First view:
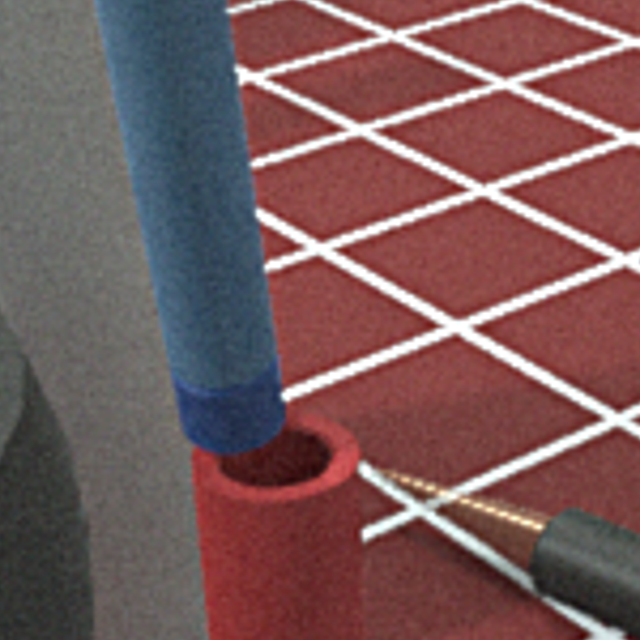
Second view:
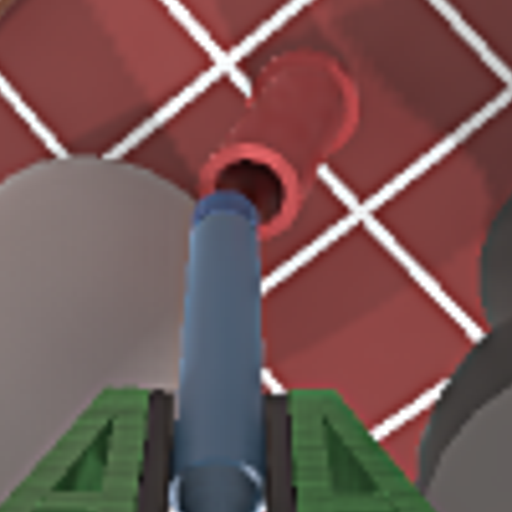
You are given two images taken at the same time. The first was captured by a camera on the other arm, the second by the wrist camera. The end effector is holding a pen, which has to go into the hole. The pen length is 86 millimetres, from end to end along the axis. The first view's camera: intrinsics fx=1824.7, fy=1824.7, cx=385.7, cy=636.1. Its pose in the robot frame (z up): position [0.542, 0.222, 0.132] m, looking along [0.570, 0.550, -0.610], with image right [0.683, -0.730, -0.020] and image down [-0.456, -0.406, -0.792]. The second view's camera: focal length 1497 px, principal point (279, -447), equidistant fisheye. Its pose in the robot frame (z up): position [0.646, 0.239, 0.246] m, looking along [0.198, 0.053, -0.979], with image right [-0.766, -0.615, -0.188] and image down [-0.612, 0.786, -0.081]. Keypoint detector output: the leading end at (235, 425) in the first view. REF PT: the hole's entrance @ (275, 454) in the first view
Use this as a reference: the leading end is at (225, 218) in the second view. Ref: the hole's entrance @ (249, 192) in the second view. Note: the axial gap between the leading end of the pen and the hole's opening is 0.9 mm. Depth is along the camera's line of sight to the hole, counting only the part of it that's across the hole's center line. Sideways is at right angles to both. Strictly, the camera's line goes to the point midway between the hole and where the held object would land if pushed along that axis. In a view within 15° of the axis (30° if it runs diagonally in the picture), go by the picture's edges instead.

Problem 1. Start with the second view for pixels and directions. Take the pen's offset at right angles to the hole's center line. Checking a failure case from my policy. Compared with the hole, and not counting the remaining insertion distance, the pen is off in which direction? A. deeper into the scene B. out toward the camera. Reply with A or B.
A
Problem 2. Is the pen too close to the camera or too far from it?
Too far
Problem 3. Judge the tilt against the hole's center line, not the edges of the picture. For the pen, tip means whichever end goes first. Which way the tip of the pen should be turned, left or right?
It should be turned to the right.
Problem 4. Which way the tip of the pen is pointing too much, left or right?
It points too much to the left.
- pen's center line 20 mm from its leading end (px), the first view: (203, 241)
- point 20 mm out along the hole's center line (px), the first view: (261, 241)
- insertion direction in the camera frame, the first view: [0.02, 0.79, 0.61]
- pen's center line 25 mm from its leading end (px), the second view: (223, 292)
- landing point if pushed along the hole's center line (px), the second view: (226, 216)
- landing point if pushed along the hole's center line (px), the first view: (236, 434)
